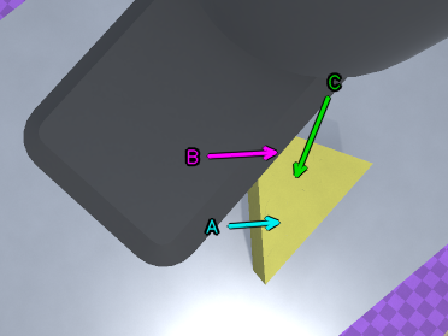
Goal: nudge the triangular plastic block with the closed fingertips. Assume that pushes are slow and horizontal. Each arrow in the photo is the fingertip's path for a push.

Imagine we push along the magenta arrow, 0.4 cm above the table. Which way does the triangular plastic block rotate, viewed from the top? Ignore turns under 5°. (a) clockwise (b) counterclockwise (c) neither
a
